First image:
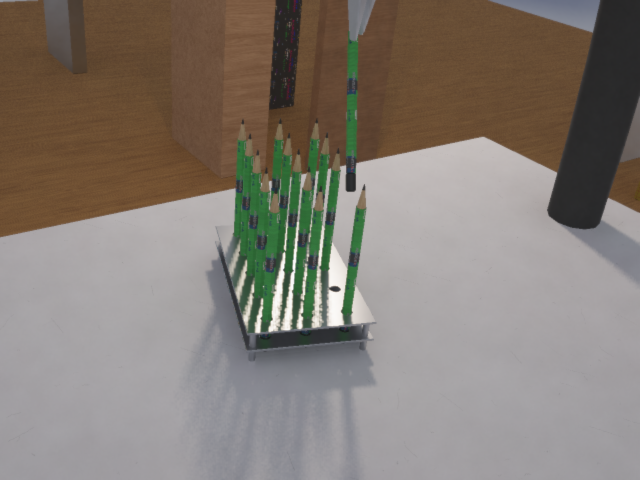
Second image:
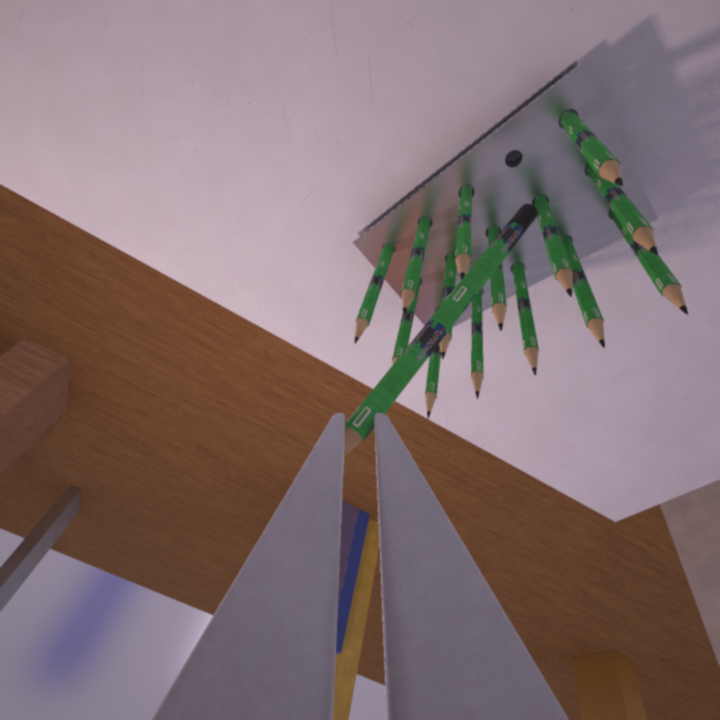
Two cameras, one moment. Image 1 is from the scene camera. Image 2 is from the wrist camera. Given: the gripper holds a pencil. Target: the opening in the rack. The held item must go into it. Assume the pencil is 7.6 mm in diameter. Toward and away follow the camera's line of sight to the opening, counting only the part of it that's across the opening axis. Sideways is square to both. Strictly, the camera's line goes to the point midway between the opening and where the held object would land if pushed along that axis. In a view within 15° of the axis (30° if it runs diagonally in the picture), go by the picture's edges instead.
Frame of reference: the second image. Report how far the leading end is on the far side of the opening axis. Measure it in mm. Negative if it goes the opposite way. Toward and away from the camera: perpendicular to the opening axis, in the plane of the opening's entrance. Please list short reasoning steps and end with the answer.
The second image: leading end at x=529, y=210, opening at x=513, y=158
The first image: leading end at x=350, y=191, opening at x=335, y=288
Let g be the gap along the axis, d the offset away from the second image's camera, and s the offset to the right in the second image
s ≈ 1.1 mm
In the second image it looks 20.9 mm out along the axis: 0.27 g + 0.96 d - 0.01 s = 20.9
In the first image it looks 71.2 mm out along the axis: 0.83 g - 0.05 d - 0.55 s = 71.2
Solving: g = 86.4 mm, d = -2.5 mm
=> -2.5
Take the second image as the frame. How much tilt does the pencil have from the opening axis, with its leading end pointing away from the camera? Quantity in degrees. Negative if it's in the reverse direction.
-4
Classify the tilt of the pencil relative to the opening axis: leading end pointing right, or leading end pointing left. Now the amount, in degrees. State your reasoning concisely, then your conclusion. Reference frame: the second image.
Leading end at x=529, y=210
50 mm back along its center line: x=467, y=289
If it were straight, that would be at x=545, y=268
The difference has a component of 82.0 px left
At about 3.16 px/mm, that's 82.0 / 3.16 = 25.9 mm
Its rear end leans asin(25.9 / 50) = 31° that way, so its leading end points right
=> 31° right
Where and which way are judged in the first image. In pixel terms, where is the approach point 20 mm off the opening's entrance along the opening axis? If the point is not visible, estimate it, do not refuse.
x=337, y=267
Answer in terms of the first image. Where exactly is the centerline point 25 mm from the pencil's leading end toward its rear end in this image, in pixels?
x=351, y=157
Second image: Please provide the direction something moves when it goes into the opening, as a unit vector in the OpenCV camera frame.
[0.21, -0.63, 0.74]
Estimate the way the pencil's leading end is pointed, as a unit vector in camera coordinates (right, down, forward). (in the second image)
[0.60, -0.70, 0.38]
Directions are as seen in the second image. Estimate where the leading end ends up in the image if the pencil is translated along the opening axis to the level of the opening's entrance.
x=514, y=154
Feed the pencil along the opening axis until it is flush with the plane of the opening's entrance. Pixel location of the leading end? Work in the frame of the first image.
x=337, y=289
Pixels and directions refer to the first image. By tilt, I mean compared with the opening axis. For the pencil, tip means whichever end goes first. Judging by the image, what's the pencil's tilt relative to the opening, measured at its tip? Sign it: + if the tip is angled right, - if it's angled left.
6°
